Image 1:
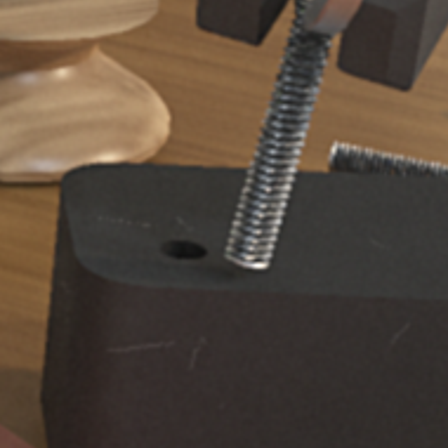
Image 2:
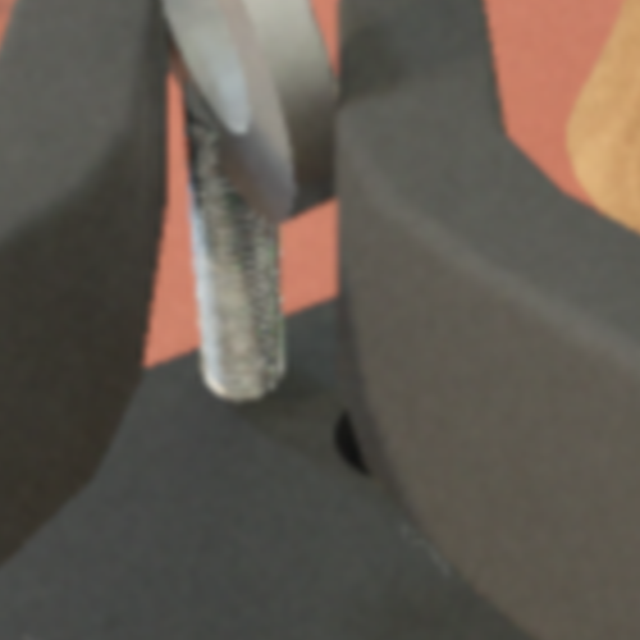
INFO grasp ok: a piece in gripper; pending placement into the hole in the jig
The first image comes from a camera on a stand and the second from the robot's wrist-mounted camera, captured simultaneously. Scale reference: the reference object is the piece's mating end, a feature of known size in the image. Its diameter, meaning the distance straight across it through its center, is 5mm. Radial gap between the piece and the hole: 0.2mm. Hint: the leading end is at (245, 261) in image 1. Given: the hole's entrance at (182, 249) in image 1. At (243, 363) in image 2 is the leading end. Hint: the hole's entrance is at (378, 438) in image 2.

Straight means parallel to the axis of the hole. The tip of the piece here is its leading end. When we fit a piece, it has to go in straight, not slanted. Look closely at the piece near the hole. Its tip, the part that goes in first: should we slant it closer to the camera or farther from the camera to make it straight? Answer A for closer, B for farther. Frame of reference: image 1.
B
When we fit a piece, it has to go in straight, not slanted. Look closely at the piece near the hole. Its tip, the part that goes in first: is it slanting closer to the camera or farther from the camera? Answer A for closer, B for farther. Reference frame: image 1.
A
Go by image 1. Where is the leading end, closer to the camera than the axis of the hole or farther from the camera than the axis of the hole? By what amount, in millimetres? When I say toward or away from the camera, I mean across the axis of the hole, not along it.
Closer, 5.6 mm
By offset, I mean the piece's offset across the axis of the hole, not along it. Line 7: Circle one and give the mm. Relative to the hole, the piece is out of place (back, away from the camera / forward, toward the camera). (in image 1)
Forward, toward the camera, 5.6 mm
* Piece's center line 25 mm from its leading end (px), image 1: (312, 32)
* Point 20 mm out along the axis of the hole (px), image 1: (205, 75)
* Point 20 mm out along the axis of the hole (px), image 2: (415, 213)
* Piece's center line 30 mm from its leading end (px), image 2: (227, 77)
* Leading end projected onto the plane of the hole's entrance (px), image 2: (241, 383)
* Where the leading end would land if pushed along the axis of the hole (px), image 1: (243, 277)
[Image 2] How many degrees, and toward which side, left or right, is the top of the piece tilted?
4.1 degrees, left
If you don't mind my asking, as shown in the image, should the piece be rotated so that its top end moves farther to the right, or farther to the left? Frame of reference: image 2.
Its top end should move 4.1° farther to the right.
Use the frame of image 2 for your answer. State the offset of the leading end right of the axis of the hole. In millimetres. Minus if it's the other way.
-8.6
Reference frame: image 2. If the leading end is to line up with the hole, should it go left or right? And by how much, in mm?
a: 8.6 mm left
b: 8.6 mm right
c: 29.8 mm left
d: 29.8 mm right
b
